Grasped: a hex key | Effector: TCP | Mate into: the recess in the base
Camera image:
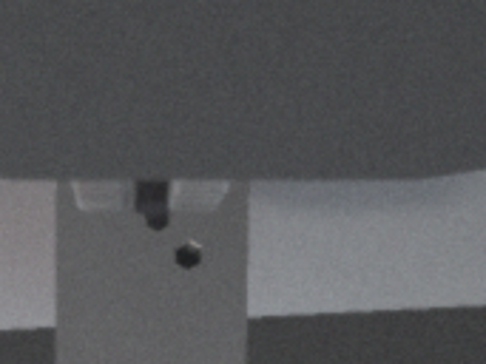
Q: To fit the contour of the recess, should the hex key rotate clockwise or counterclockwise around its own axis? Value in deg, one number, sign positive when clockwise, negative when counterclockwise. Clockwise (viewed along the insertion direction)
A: +0.6
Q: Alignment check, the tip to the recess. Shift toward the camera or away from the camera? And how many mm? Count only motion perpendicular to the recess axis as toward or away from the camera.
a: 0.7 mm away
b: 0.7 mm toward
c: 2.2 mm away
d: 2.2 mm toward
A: d
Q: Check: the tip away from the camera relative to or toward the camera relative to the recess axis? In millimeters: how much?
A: Away, 2.2 mm
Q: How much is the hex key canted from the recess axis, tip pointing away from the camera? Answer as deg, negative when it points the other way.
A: -1.9
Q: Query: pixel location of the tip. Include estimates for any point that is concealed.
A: [158, 219]
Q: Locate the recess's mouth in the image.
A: [188, 255]
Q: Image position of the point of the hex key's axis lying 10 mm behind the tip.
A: [156, 195]
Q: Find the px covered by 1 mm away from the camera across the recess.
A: 5.2
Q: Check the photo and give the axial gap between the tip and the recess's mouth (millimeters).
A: 14.2 mm
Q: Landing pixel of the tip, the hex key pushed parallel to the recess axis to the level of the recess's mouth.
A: [159, 244]
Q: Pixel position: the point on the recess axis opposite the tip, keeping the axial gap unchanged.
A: [190, 230]
